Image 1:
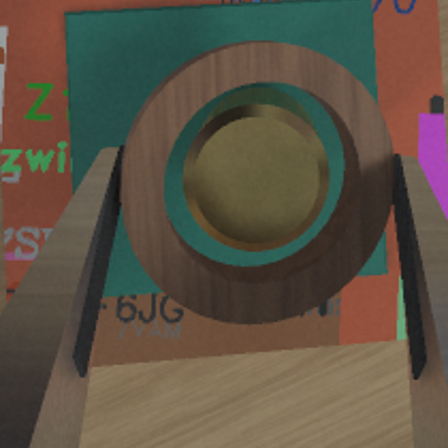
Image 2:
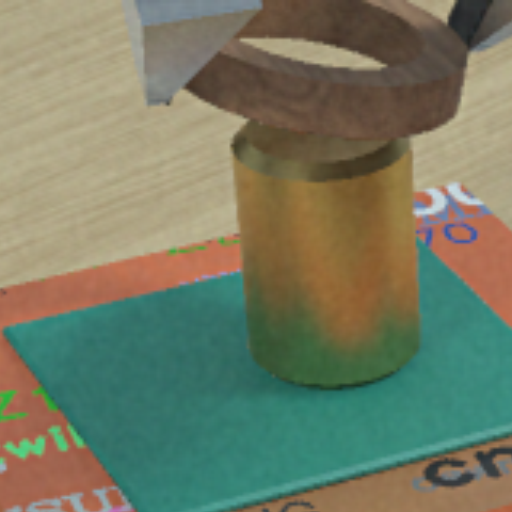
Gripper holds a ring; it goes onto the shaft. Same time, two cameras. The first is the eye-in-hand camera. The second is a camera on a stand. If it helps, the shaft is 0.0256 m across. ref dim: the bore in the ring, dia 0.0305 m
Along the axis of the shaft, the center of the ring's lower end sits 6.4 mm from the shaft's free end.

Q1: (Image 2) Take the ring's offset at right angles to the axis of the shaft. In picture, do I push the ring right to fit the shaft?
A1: Yes
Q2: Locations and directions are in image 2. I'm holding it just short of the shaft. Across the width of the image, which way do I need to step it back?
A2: To the right.
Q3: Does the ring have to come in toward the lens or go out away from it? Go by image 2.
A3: in
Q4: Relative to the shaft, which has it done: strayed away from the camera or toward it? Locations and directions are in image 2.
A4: away
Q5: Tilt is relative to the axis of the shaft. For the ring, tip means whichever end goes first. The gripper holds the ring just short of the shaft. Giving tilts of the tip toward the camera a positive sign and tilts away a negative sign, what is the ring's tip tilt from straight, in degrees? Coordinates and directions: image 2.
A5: +3.6°
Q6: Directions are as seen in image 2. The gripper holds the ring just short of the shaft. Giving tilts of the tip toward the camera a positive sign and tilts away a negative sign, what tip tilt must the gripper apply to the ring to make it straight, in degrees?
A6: -3.6°
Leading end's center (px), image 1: (255, 171)
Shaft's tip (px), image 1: (256, 179)
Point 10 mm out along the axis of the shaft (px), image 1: (255, 194)
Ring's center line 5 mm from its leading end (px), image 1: (261, 178)
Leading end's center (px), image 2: (310, 79)
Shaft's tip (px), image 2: (320, 128)
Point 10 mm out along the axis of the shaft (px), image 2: (316, 62)
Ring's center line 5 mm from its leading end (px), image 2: (315, 45)
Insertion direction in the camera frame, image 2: [-0.01, 0.80, 0.61]
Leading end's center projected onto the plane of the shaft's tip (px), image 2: (313, 120)
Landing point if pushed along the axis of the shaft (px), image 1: (256, 163)
